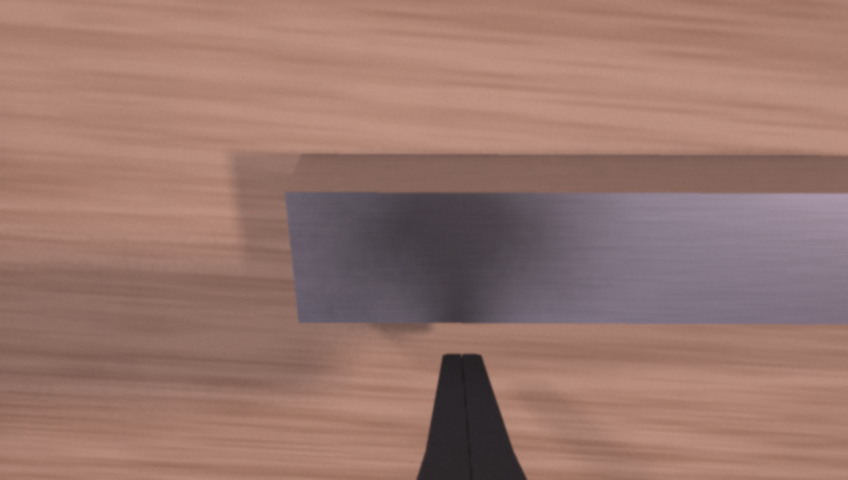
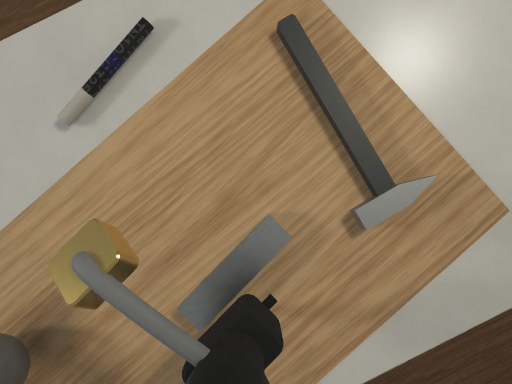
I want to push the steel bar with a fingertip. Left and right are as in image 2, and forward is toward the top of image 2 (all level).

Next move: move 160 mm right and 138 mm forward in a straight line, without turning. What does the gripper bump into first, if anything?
The hammer
